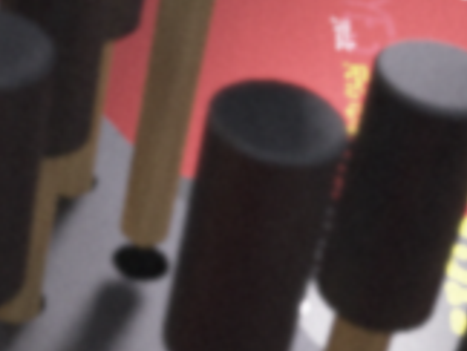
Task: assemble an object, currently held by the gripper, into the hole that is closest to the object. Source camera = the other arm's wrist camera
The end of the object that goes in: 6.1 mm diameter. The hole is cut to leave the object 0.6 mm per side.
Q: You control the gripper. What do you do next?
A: It's lined up and straight, so slide it straight in.
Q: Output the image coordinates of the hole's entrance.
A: (140, 262)
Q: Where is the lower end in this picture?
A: (144, 229)
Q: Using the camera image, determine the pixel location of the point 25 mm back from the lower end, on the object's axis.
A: (176, 55)
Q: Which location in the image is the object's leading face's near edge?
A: (141, 245)
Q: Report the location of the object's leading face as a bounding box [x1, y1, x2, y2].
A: [119, 213, 169, 246]
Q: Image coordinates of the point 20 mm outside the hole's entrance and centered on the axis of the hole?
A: (165, 129)
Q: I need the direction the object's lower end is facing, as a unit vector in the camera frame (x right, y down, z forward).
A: [-0.10, 0.84, 0.54]
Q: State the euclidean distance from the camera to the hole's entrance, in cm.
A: 17.7 cm
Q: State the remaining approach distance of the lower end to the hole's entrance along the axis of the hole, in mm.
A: 5.4 mm
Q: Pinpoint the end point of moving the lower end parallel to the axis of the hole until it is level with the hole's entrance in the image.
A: (137, 263)
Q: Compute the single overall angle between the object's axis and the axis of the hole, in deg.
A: 0°
